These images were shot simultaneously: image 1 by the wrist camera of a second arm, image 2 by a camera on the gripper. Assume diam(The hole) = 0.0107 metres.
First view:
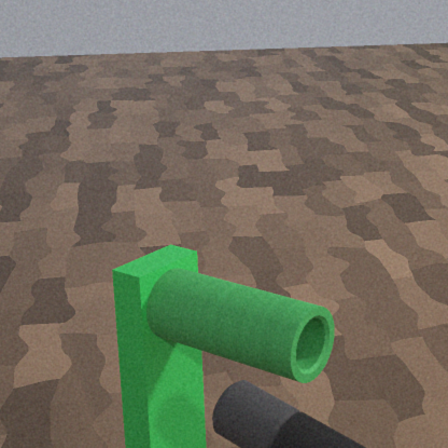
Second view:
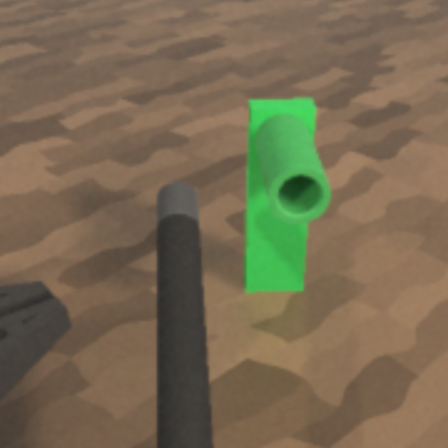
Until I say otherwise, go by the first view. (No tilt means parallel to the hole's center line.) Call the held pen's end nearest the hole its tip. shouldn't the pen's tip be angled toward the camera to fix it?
no

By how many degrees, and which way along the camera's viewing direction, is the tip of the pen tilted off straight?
7° toward the camera

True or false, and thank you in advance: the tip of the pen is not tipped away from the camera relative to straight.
True

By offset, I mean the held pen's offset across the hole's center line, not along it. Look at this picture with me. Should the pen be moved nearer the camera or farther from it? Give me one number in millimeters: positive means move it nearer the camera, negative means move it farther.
-26.9 mm

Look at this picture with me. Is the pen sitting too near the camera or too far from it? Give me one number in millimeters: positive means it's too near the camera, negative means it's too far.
+26.9 mm

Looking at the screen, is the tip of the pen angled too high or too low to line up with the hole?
Too high

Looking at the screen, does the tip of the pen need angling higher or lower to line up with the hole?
Lower

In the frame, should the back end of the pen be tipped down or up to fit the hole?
up

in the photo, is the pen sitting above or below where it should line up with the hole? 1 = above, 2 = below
2

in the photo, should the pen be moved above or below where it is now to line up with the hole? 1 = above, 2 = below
1
